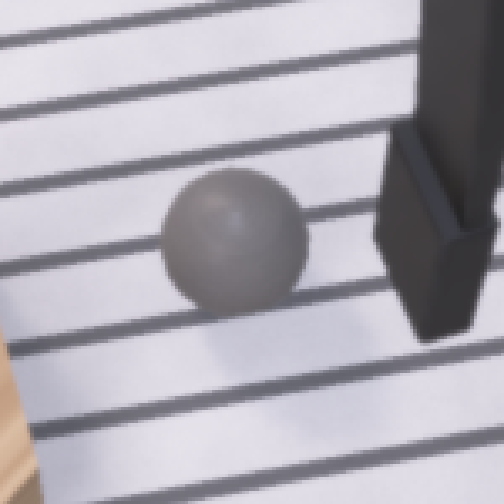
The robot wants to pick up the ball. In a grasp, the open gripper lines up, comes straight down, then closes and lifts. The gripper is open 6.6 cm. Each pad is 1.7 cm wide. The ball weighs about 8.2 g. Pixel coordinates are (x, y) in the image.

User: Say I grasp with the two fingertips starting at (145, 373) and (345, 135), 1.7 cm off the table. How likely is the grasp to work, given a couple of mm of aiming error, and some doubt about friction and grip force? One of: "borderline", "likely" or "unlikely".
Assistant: borderline
